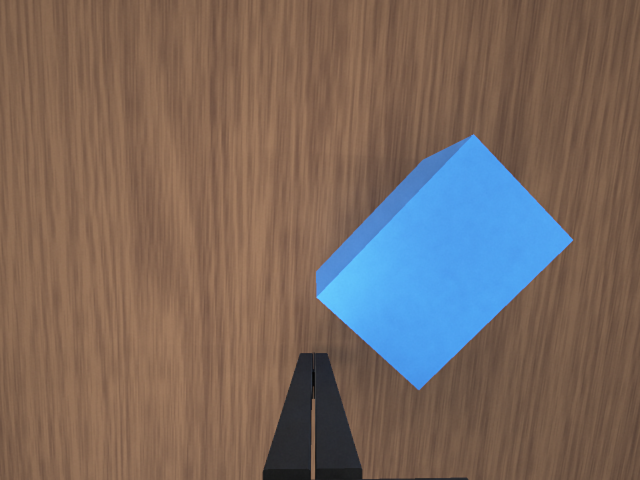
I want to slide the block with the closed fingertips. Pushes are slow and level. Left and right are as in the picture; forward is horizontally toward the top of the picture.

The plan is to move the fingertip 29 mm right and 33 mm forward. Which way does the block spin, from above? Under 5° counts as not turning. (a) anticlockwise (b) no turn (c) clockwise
b
